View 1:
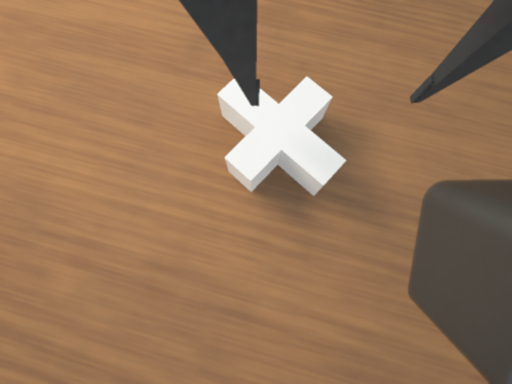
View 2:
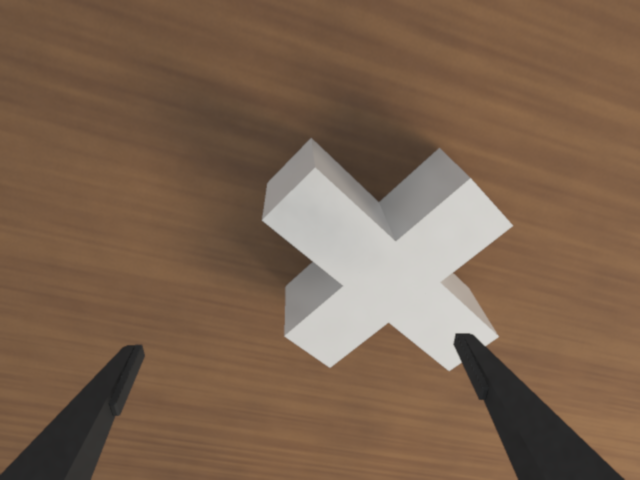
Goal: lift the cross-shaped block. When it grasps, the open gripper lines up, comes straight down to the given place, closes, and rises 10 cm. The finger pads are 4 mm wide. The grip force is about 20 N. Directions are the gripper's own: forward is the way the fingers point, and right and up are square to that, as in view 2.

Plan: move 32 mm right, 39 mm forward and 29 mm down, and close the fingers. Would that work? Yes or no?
No
